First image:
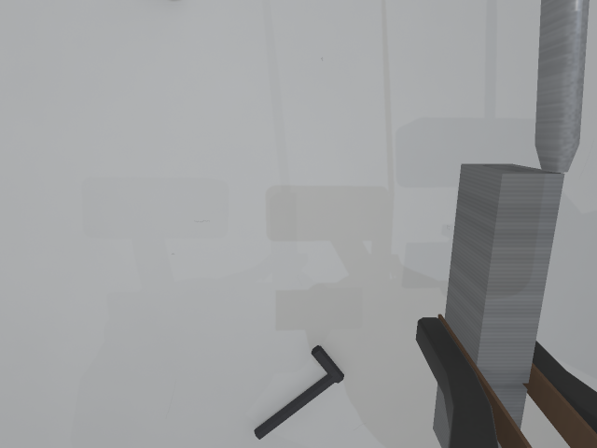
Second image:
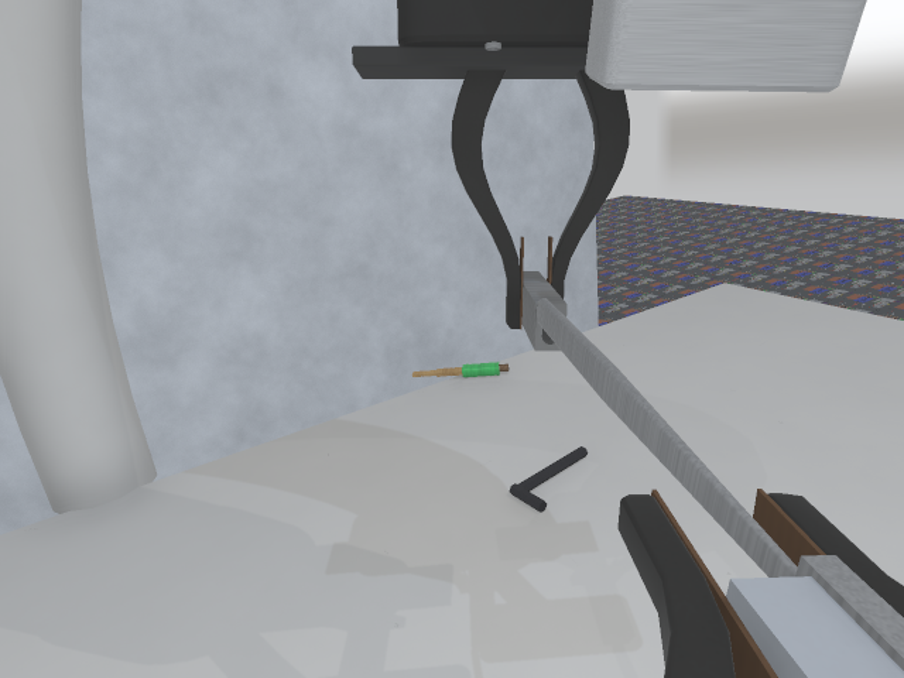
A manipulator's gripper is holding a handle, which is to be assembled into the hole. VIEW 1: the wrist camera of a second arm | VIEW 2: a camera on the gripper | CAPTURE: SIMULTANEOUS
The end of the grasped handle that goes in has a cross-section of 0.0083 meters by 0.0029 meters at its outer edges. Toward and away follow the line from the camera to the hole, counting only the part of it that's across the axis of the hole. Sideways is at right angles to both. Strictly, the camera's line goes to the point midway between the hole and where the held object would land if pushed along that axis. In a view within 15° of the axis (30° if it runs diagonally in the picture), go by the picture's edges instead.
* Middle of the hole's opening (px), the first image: (507, 168)
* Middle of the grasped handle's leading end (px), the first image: (554, 170)
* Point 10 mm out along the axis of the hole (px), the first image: (515, 105)
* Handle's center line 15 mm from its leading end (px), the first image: (560, 66)
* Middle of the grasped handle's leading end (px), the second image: (539, 307)
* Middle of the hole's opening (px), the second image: (550, 327)
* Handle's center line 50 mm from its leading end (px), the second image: (593, 366)
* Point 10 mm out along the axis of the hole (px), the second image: (556, 336)
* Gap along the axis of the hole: 0.0 cm
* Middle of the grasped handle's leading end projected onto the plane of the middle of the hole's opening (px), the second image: (539, 307)
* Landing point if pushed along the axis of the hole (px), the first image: (554, 172)
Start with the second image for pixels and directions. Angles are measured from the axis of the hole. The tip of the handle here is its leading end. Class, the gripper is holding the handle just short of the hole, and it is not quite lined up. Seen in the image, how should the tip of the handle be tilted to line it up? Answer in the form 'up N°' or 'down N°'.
down 1.8°
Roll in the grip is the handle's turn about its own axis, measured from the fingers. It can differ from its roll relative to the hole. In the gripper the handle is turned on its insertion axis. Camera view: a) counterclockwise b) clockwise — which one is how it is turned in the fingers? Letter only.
b
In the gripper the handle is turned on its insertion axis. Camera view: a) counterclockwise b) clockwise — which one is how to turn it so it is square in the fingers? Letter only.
a
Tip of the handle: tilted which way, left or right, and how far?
5.2° to the left
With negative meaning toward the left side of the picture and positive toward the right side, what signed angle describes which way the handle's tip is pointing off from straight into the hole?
-5.2°
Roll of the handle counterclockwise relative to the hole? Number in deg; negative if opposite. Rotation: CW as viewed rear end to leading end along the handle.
-3.1
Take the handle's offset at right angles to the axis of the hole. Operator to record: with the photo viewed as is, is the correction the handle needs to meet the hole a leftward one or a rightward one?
Rightward
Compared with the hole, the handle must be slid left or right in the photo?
Right
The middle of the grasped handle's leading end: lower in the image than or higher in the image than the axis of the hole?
Higher
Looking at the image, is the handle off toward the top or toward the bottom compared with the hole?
It's off toward the top of the image.
